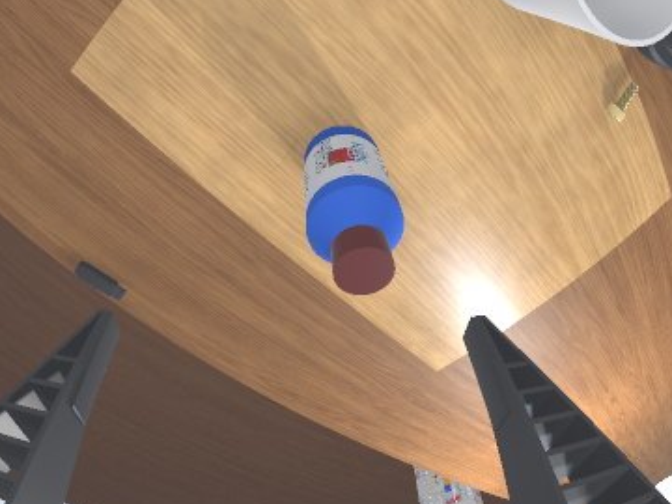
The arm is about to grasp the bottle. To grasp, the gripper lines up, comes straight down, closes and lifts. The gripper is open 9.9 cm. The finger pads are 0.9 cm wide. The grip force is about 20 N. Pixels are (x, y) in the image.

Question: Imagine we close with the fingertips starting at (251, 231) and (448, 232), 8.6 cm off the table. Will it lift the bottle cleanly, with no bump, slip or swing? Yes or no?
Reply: Yes
